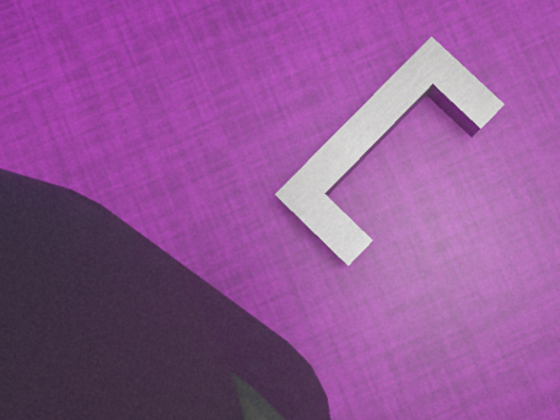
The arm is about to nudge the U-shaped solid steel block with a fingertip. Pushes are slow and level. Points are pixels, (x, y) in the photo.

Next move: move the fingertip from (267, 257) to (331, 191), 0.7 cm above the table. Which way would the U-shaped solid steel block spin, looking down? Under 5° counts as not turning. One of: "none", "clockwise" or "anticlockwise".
none
